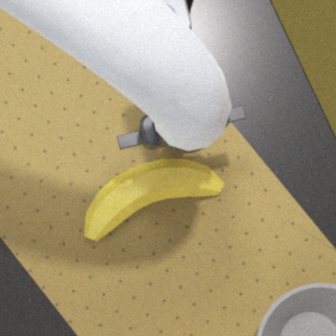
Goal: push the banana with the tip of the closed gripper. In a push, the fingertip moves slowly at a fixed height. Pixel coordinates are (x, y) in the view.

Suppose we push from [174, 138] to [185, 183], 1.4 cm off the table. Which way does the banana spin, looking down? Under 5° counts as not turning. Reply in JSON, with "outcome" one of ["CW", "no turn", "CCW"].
{"outcome": "CW"}
